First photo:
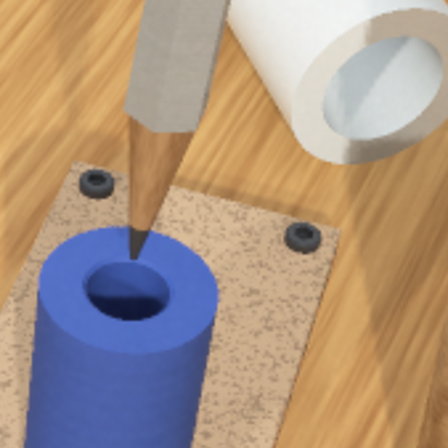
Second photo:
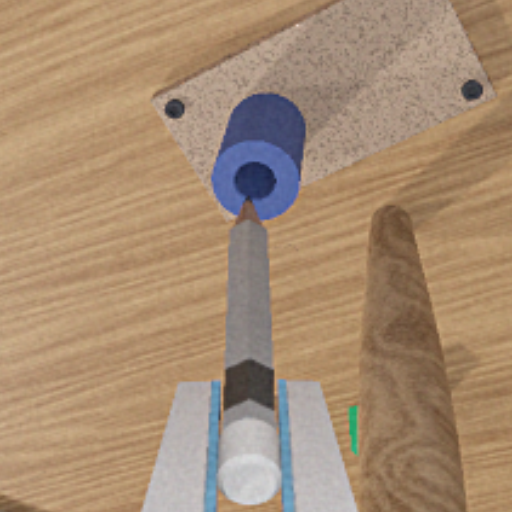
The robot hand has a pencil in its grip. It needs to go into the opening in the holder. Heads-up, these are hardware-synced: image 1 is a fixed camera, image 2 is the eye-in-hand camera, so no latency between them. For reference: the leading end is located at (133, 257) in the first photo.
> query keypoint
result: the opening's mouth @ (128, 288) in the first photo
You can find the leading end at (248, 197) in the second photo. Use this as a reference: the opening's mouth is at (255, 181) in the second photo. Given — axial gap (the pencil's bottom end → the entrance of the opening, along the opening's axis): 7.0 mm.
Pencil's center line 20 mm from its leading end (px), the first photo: (160, 129)
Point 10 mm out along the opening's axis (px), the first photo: (136, 231)
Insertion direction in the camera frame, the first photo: [-0.06, 0.70, 0.71]
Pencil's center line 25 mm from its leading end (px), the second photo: (248, 243)
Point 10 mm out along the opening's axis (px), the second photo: (251, 198)
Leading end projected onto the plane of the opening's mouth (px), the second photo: (250, 185)
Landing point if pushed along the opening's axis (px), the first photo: (128, 297)

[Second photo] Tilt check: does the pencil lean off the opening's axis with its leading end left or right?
Left

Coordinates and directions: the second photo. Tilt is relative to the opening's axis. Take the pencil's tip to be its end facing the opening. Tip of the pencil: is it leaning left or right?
Left.

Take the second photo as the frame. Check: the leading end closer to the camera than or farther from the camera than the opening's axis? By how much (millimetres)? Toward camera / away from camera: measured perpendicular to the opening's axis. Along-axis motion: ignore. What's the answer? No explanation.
1 mm farther

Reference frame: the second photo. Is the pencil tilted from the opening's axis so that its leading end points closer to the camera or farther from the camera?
Farther

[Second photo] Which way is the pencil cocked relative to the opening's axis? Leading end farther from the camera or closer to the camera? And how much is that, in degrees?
2° farther
